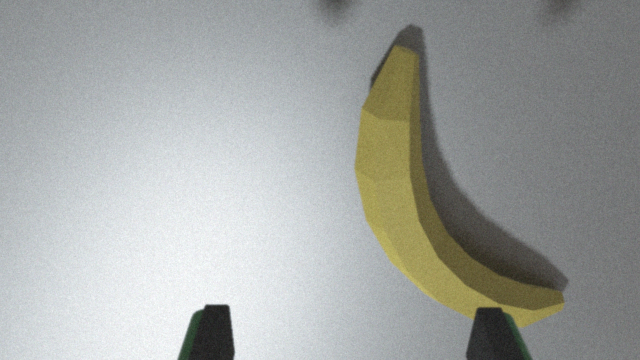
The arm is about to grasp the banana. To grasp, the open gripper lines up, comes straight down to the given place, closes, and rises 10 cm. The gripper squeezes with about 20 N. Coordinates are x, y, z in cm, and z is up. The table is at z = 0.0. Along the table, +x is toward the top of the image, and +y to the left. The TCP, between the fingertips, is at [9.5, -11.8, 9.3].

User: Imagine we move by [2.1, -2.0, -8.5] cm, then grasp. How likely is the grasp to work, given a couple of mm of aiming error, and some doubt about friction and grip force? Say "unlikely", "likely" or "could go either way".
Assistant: likely

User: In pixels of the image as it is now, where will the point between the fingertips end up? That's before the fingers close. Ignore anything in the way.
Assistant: [388, 149]

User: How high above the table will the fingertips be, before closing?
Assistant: 0.8 cm

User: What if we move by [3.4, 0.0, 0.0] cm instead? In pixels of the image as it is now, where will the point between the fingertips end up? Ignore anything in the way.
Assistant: [355, 242]

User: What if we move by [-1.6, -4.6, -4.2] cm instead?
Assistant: [457, 277]

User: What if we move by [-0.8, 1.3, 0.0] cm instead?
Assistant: [310, 347]

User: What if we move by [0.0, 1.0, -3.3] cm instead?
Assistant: [318, 261]
